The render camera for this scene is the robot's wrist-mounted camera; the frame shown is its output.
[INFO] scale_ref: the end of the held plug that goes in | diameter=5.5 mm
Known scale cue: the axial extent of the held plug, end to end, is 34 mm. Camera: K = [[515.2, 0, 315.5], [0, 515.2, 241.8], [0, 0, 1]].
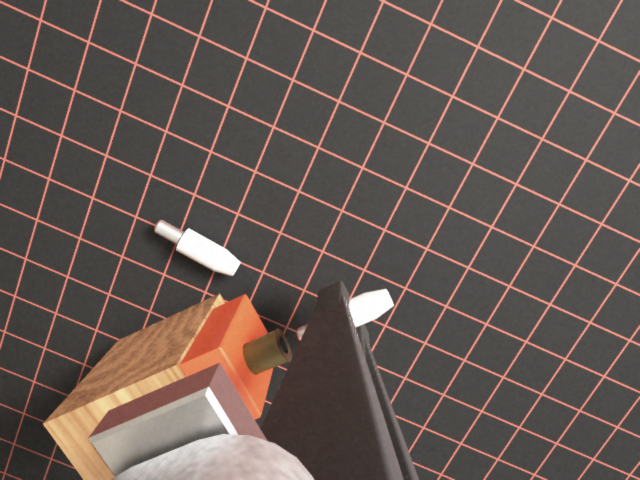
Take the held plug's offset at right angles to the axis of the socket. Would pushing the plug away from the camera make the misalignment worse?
Yes
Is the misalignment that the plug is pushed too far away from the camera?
Yes
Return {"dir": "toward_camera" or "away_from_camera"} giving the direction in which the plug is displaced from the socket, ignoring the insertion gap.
{"dir": "away_from_camera"}
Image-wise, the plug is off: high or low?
High
